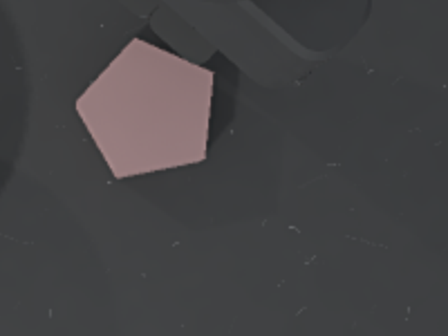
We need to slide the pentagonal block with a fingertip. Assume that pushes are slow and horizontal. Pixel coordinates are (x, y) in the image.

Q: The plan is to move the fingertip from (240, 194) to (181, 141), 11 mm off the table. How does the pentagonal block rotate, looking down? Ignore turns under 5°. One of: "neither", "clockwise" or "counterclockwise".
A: neither
